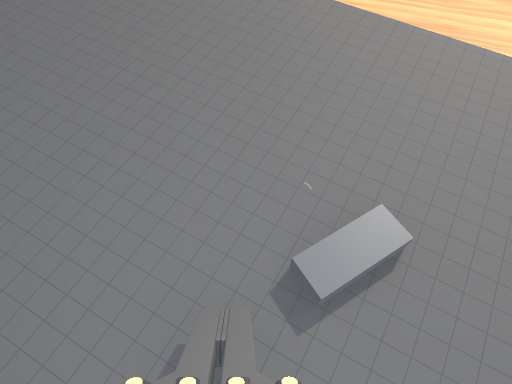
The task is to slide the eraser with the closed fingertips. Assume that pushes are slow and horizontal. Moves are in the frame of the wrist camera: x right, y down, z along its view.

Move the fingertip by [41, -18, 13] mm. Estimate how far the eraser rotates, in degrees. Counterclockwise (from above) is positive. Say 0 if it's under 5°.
0
